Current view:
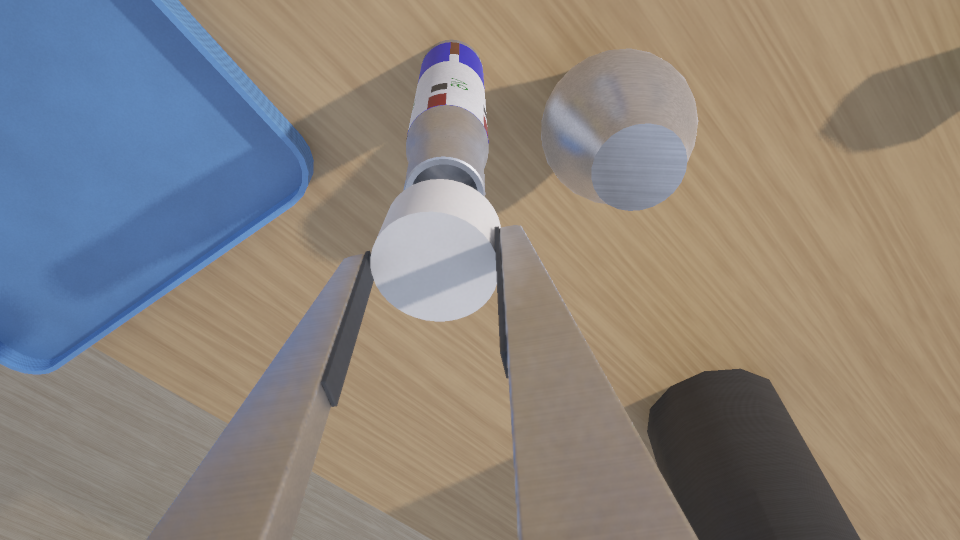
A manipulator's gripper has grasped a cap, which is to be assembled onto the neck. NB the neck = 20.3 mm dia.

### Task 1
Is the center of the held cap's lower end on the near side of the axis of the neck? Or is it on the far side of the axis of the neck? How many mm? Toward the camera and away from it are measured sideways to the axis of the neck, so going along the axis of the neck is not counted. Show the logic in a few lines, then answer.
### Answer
Leading end at [443, 232], neck at [444, 195]
Gap along the axis ≈ 19.0 mm
Pushed straight on, it lands at [445, 192]
Its miss has a component of 3.1 px to the near side
Scale that way ≈ 3.6 px/mm
Offset = 3.1 / 3.6 = 0.9 mm
Answer: near side, 0.9 mm
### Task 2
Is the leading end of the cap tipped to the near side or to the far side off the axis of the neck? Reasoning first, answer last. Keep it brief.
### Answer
If it were straight, the cap would be seen about 32° from end-on
It's seen about 29° from end-on
Its tail end leans 32 - 29 = 3° to the near side, so its leading end points to the far side
Answer: far side
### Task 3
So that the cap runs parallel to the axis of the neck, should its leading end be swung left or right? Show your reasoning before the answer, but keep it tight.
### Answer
Leading end at [443, 232]
10 mm back along its center line: [437, 255]
If it were straight, that would be at [441, 257]
The difference has a component of 4.1 px left
At about 4.83 px/mm, that's 4.1 / 4.83 = 0.8 mm
Its tail end leans asin(0.8 / 10) = 5° that way, so its leading end points right
Answer: left
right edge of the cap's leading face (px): [500, 238]
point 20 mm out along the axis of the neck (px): [441, 237]
